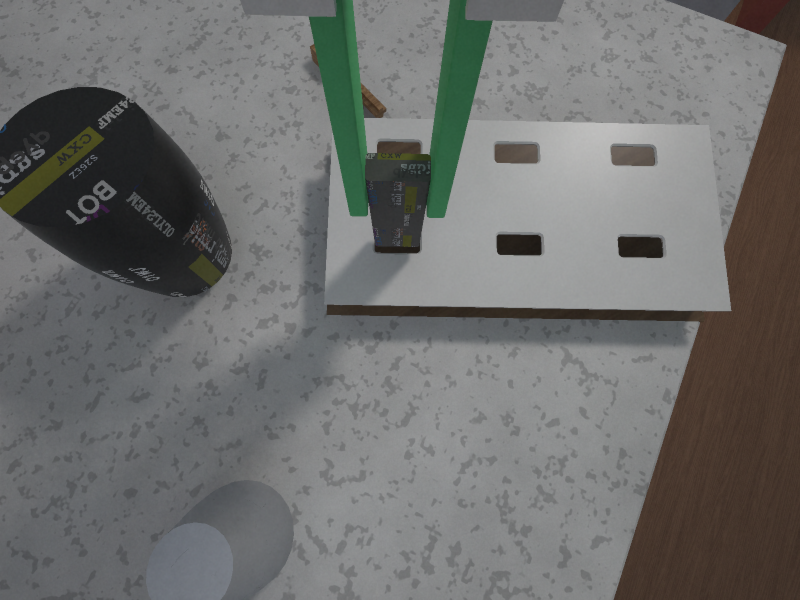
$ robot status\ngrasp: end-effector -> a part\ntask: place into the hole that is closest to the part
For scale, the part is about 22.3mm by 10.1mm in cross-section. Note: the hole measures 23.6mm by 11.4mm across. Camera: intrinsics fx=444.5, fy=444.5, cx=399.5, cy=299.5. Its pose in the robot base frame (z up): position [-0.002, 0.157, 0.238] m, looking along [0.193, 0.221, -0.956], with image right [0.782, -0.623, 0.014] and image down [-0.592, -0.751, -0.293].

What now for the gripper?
It's lined up and straight, so guide it straight in.
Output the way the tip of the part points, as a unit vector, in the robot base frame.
[0.07, 0.09, -0.99]
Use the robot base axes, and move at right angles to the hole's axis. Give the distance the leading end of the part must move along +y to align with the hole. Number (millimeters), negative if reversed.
-0.2
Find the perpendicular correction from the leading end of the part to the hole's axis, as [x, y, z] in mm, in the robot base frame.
[-0.1, -0.2, 0.0]
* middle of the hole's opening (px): [397, 241]
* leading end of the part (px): [397, 236]
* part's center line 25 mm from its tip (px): [397, 218]
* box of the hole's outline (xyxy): [374, 230, 420, 253]
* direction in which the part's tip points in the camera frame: [-0.01, 0.18, 0.98]
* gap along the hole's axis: 7.5 mm
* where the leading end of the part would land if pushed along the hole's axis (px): [397, 241]
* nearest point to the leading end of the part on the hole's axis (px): [397, 237]
